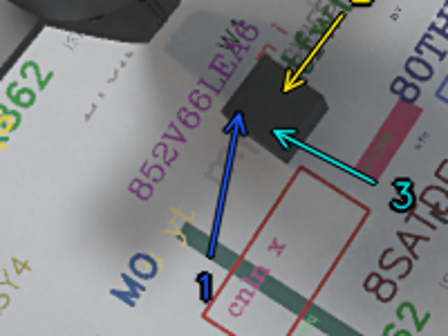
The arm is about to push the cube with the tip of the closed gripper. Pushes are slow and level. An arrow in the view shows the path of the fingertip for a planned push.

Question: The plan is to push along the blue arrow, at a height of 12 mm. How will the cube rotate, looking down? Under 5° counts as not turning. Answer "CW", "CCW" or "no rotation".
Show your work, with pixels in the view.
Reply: The push goes from (210, 256) to (238, 114).
In the view, it goes mostly up.
The center of mass is at (275, 110).
The push's line passes left of the center of mass.
Pushing up, left of the center of mass, turns it clockwise.
Answer: CW
